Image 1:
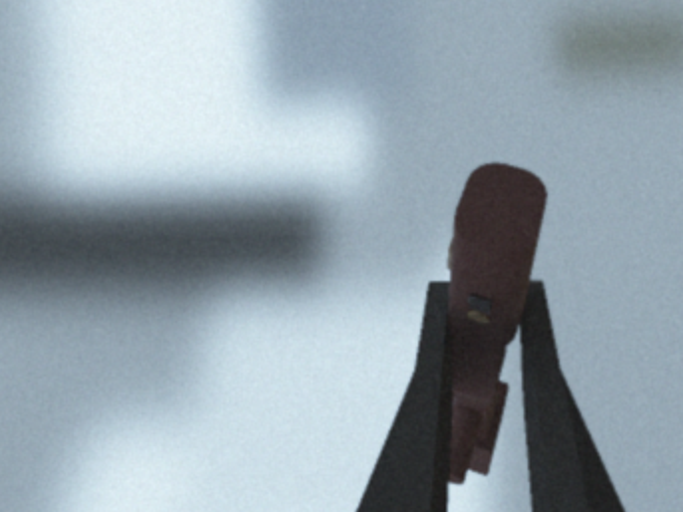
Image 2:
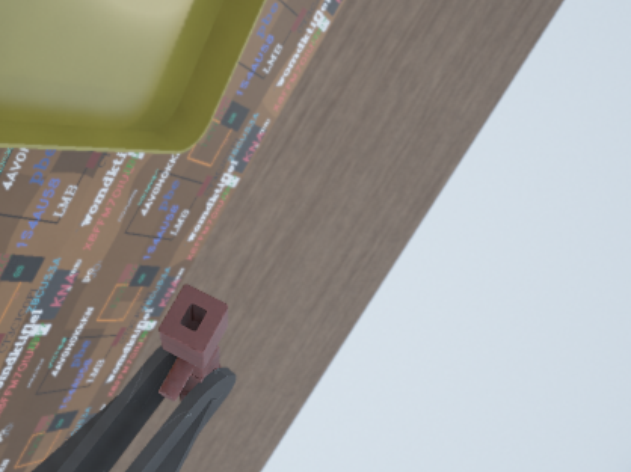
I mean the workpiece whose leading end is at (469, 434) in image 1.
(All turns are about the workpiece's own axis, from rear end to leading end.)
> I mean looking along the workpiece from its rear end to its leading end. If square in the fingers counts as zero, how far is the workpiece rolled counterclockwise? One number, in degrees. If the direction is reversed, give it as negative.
-17

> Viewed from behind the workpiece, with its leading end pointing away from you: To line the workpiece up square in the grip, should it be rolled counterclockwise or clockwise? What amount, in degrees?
17° counterclockwise

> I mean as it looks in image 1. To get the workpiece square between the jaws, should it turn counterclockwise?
yes

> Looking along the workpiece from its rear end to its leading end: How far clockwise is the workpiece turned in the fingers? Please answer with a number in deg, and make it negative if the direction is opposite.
17
